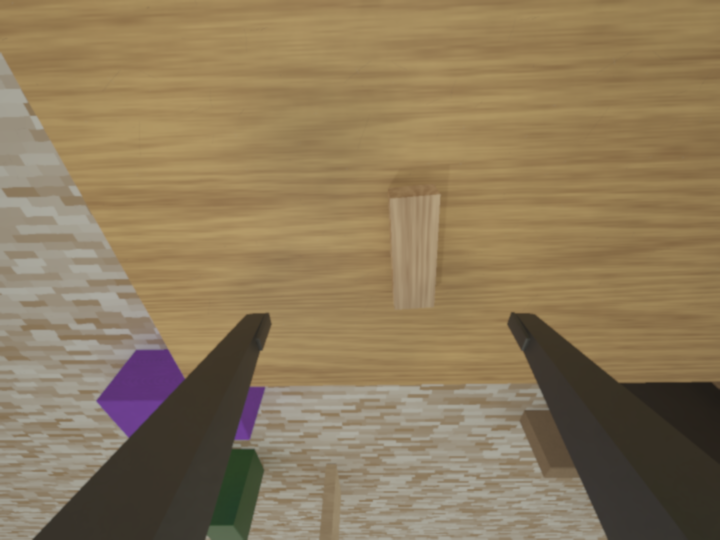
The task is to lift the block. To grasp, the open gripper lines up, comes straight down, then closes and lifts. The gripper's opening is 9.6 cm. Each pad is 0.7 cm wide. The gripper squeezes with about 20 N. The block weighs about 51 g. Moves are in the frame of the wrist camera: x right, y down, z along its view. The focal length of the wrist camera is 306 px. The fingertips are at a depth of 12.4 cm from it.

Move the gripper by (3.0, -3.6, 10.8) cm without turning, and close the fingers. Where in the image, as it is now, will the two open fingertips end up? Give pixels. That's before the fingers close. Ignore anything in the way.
(351, 248) and (478, 248)

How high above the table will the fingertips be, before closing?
3.2 cm

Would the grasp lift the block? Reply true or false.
false

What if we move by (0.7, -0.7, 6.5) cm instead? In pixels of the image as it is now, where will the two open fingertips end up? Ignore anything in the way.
(312, 290) and (468, 290)

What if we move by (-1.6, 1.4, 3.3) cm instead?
(258, 335) and (445, 335)
